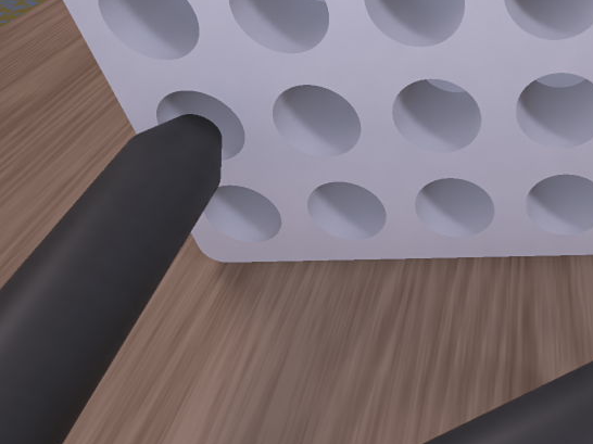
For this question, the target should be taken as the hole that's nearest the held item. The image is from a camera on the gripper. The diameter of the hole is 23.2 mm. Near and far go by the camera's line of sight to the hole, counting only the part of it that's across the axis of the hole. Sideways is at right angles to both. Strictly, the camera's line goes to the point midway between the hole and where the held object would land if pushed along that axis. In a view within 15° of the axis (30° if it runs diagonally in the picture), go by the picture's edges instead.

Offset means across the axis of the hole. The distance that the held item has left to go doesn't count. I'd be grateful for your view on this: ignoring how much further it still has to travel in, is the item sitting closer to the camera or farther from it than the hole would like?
farther

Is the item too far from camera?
Yes

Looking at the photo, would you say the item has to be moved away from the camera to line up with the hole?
No

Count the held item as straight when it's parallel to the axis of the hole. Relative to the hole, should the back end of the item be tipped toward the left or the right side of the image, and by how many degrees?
Toward the left side, 2.9 degrees

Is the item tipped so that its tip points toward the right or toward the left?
Its tip points toward the left.
